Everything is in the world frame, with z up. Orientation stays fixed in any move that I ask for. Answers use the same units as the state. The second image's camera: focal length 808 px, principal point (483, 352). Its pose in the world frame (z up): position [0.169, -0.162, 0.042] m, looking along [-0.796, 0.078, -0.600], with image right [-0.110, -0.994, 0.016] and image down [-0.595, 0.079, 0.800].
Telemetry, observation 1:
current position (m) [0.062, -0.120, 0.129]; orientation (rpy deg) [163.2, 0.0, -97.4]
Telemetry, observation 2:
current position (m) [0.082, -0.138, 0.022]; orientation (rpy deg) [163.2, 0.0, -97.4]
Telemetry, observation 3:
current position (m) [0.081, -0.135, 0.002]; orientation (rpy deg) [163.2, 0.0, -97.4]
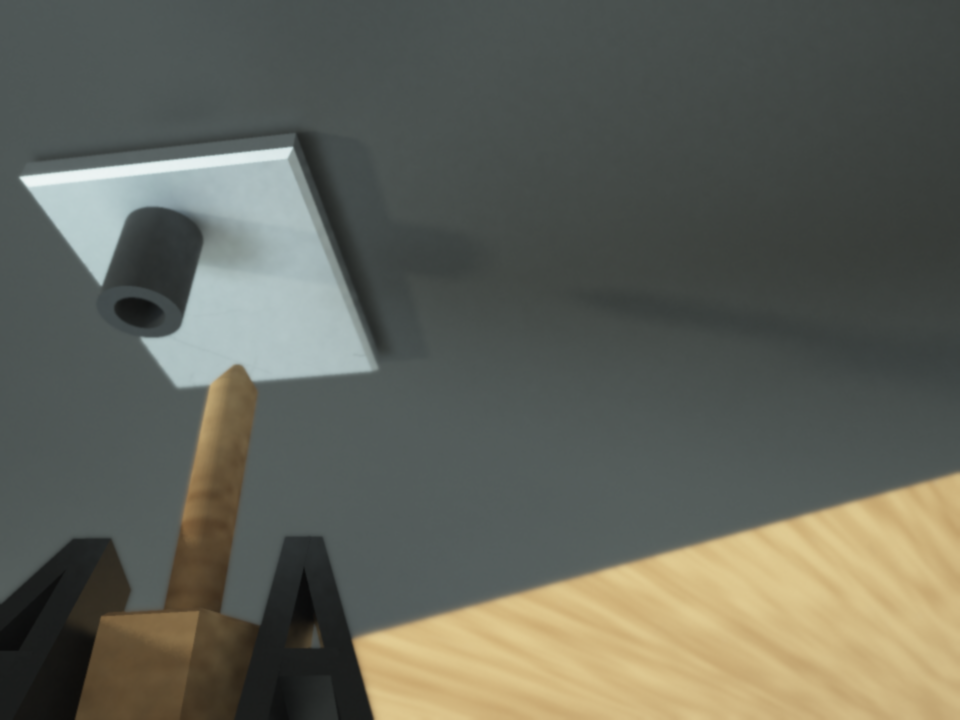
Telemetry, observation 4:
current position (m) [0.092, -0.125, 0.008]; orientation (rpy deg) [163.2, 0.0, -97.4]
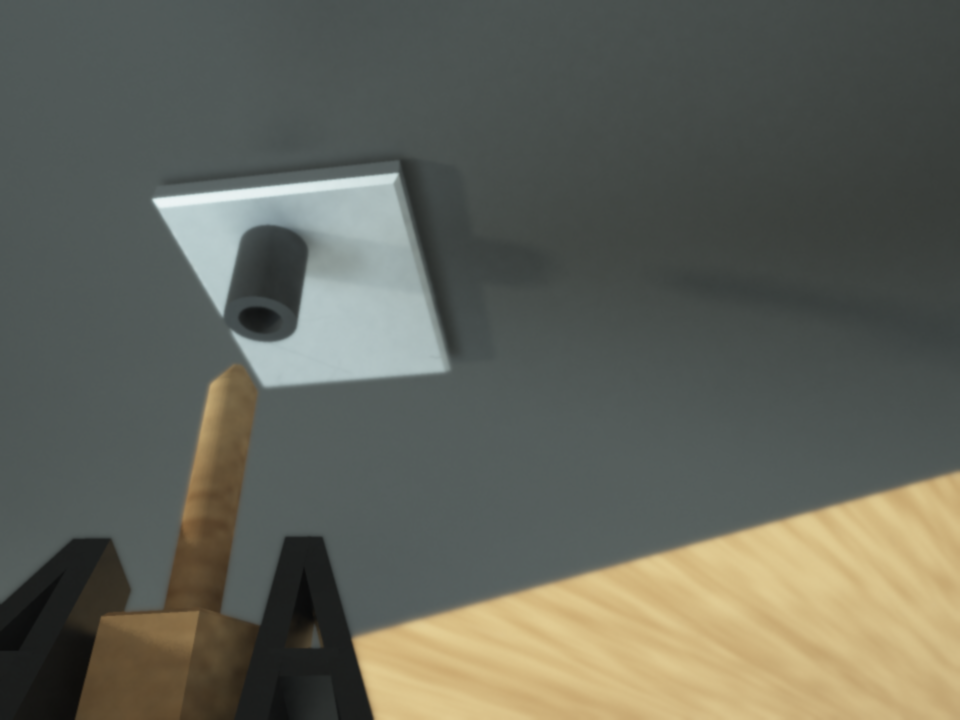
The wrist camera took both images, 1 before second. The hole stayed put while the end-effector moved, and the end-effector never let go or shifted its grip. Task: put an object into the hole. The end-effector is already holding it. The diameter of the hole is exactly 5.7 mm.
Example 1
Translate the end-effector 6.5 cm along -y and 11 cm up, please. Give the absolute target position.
[0.092, -0.190, 0.118]
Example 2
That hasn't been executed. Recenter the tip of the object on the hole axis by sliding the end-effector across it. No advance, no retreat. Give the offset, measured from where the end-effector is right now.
[-0.003, 0.000, 0.000]
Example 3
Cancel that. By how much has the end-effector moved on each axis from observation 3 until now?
[0.011, 0.010, 0.006]
